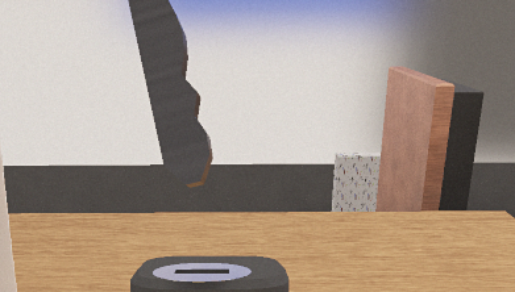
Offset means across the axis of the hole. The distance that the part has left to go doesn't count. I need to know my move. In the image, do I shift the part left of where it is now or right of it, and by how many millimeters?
Right of it, 0.7 mm
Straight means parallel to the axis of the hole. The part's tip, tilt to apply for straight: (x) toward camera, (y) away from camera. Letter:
y
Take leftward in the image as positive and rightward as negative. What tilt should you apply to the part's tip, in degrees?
11°
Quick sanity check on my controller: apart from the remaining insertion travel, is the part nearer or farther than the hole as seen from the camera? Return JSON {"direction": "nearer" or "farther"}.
{"direction": "farther"}
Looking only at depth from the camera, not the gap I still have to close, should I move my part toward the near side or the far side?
Toward the near side.
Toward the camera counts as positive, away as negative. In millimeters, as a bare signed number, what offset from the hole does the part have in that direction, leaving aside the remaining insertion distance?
-4.1
